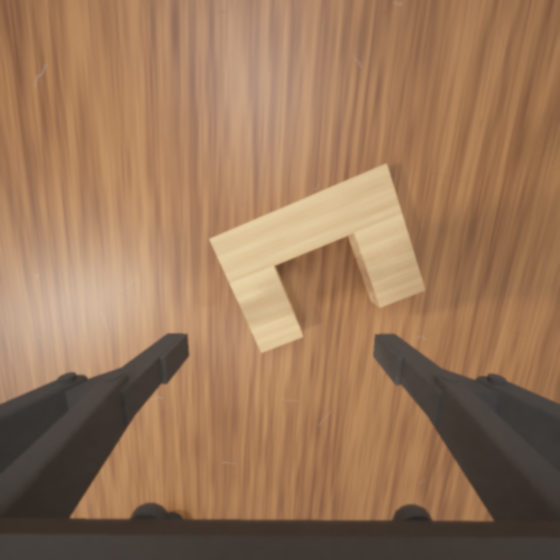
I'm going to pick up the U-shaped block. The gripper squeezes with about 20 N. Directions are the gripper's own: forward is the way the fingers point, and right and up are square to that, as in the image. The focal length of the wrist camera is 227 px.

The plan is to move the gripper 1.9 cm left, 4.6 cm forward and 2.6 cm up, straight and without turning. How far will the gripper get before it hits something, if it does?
About 4.4 cm
